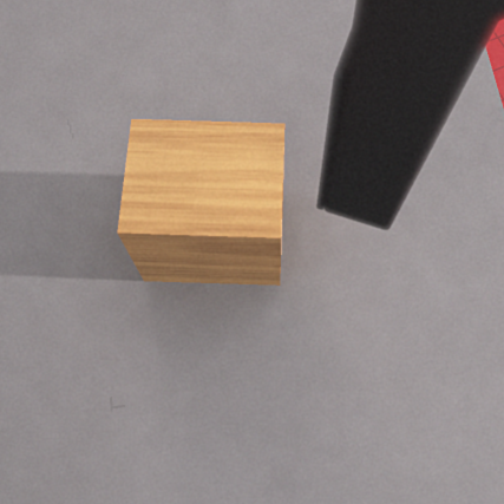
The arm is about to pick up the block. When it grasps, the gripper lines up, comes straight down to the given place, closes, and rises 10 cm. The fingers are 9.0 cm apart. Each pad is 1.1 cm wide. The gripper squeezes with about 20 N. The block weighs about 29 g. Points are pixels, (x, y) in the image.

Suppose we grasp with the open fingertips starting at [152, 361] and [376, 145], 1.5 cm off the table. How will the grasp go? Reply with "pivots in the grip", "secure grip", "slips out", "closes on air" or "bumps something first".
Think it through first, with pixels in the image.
Way in: clear.
The fingers overlap it by 2.1 cm from their tips.
They meet a corner or a slope.
That's too steep for friction to hold.
Answer: slips out
